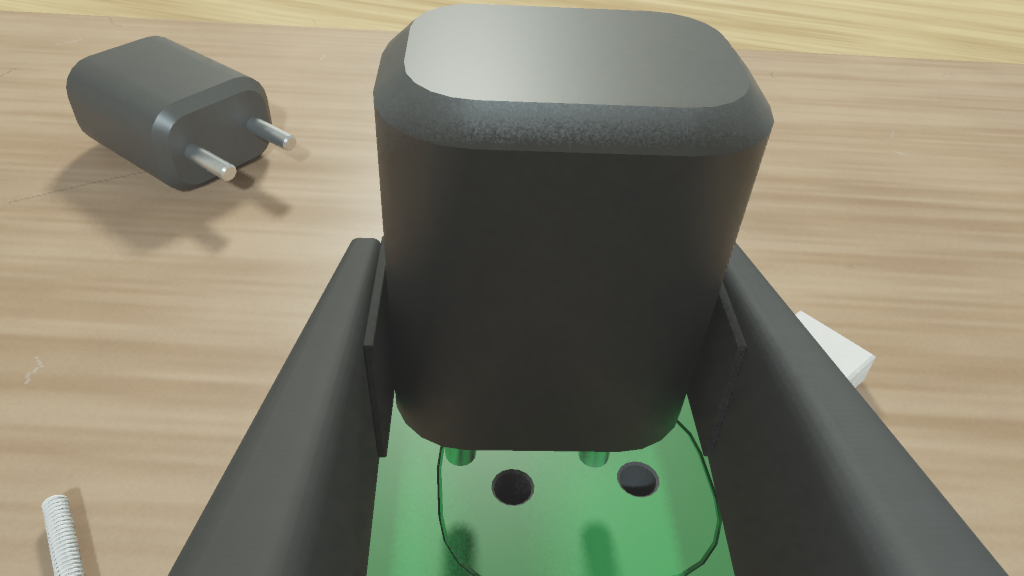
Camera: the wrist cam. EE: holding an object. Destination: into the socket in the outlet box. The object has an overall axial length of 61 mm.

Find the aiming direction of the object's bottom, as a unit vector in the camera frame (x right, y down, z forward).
[-0.05, 0.75, 0.66]
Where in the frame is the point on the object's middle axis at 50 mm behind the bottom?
(561, 155)
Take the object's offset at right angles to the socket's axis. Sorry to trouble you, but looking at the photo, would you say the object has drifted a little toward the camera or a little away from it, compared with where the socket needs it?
toward
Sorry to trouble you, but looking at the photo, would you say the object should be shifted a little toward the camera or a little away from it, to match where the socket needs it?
away
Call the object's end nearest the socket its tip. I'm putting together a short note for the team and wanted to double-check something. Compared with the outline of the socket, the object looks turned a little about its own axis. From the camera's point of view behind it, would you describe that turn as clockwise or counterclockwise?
Clockwise
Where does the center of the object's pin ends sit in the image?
(527, 456)
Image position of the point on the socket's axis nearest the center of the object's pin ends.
(580, 455)
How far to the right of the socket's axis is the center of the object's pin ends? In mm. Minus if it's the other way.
-8
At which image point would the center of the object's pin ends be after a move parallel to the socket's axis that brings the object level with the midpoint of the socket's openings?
(524, 483)
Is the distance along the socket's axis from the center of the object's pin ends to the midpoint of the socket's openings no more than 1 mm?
No
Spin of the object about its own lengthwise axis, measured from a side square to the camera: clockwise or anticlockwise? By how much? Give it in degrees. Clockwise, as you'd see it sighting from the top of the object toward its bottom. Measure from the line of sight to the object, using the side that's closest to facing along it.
Anticlockwise, 8°
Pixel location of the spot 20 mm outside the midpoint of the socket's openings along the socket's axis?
(590, 394)
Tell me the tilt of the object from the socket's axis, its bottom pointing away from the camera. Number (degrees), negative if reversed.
1
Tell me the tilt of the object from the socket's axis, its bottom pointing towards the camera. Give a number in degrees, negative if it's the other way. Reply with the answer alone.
-1
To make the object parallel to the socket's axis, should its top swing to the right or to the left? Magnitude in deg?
Left, 1°
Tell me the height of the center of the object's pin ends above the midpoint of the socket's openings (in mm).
7 mm
